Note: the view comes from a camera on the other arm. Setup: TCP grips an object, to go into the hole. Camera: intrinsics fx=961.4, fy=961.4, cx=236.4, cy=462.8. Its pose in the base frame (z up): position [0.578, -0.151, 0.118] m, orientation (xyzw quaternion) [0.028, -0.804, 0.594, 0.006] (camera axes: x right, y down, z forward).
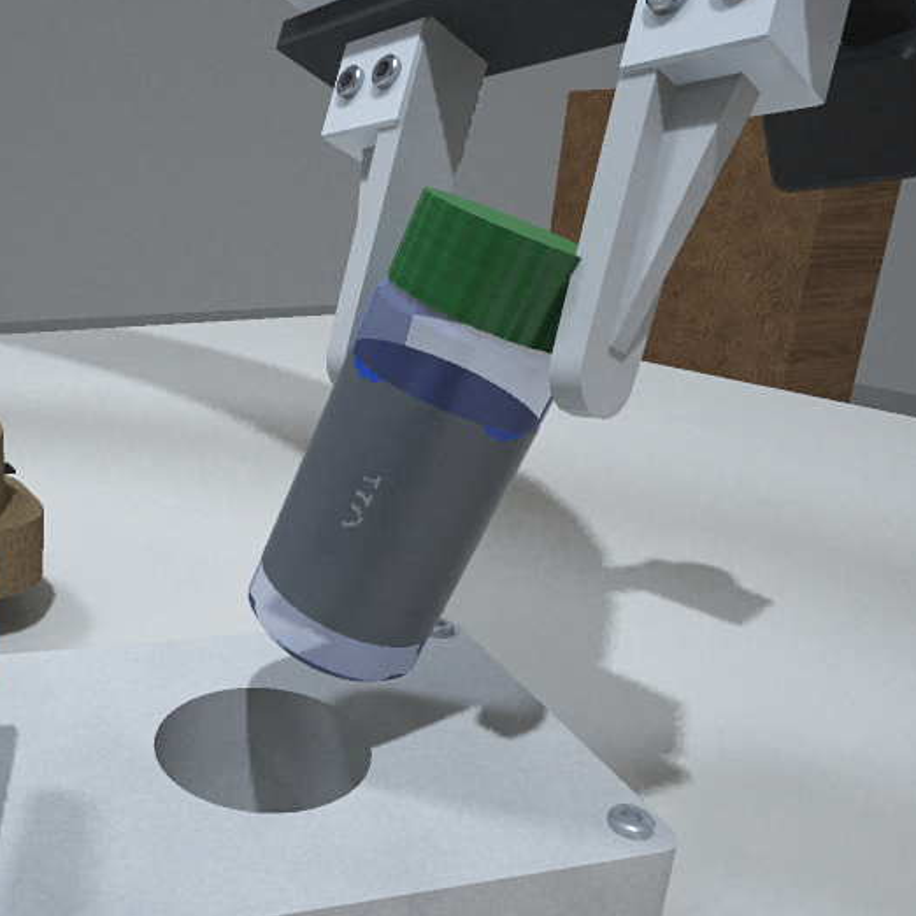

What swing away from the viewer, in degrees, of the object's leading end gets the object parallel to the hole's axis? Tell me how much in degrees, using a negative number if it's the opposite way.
-5
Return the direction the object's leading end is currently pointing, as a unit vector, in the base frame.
[0.30, -0.10, -0.95]
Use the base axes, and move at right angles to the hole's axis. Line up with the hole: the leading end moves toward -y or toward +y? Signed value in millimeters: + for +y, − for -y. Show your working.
Move to the right ≈ -8.8 mm, along [-1.00, 0.06, 0.00]
Move away from the viewer ≈ -7.5 mm, along [-0.06, -1.00, 0.00]
y: -8.8 × 0.06 + -7.5 × -1.0 = 7.0 mm
=> 7.0
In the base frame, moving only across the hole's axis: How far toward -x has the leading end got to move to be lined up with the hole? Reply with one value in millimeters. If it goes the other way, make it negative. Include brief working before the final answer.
Move to the right ≈ -8.8 mm, along [-1.00, 0.06, 0.00]
Move away from the viewer ≈ -7.5 mm, along [-0.06, -1.00, 0.00]
x: -8.8 × -1.0 + -7.5 × -0.06 = 9.2 mm
=> -9.2
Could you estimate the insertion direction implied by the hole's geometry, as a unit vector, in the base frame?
[0.00, 0.00, -1.00]
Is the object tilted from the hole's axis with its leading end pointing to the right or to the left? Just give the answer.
Left
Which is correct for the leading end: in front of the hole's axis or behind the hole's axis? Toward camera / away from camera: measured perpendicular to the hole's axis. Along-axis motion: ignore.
Behind
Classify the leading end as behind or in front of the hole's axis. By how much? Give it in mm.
Behind, 7.5 mm
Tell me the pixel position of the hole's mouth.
(262, 743)
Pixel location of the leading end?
(327, 629)
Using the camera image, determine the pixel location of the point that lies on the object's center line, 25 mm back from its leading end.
(392, 493)
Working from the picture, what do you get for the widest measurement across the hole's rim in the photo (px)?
218 px
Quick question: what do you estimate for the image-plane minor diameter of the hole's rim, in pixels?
124 px
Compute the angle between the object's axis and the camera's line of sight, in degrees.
61 degrees
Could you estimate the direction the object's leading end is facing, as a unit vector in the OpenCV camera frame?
[-0.34, 0.86, 0.38]
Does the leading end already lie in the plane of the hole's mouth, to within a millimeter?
No
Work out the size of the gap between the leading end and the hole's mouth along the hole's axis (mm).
16.3 mm
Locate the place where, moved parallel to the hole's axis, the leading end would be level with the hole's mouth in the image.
(320, 722)
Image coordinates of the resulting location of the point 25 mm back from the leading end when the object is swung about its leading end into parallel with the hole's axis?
(339, 476)
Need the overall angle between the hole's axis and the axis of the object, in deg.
19 degrees
